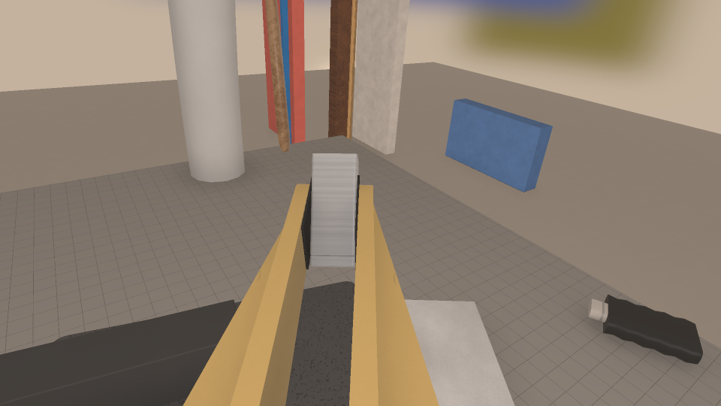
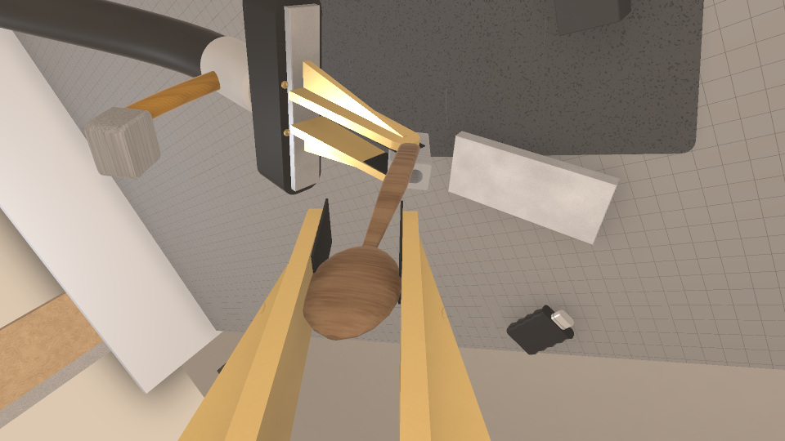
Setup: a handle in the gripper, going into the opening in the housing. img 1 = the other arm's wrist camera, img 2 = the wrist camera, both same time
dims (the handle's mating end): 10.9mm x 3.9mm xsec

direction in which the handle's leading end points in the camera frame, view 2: [0.17, -0.49, 0.85]
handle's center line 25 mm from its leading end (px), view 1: (279, 84)
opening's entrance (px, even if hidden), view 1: (337, 158)
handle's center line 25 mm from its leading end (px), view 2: (403, 163)
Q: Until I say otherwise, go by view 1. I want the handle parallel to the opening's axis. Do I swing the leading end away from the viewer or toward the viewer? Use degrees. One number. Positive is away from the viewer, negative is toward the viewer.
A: -8
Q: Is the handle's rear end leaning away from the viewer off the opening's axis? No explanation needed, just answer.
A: no
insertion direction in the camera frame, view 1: [-0.01, 1.00, -0.06]
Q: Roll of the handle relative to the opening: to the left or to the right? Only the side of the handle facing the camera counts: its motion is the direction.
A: right
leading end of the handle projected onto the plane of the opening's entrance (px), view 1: (285, 157)
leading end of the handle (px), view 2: (410, 145)
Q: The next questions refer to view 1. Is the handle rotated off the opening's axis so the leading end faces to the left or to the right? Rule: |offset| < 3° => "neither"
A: right
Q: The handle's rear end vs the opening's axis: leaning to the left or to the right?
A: left
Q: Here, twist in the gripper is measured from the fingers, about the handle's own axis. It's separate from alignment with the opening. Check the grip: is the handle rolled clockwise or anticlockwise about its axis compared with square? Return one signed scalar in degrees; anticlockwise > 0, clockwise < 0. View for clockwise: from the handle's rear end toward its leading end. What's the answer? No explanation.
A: 0
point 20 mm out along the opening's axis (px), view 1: (337, 107)
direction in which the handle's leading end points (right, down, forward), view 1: [0.08, 0.99, 0.10]
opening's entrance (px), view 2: (408, 175)
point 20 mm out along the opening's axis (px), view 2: (408, 195)
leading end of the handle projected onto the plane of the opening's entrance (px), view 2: (410, 143)
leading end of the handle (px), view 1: (285, 151)
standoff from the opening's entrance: 2 mm
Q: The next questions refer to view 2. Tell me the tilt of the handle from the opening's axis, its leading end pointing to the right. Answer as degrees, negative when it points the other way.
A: 8
